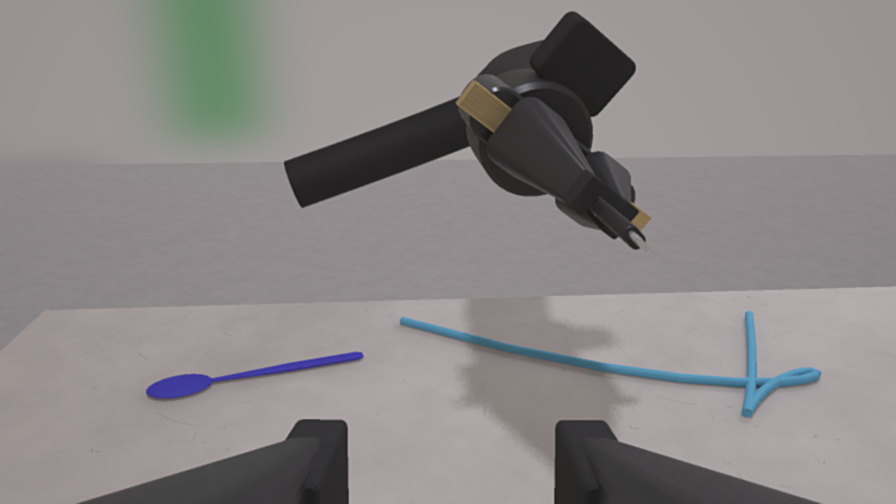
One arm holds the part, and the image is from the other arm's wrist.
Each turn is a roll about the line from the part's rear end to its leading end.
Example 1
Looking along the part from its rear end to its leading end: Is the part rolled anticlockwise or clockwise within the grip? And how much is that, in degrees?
10° anticlockwise
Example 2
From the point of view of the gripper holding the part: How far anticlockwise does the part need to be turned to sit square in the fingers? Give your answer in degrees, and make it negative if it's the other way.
-10
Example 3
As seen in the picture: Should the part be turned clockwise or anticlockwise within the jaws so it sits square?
Anticlockwise
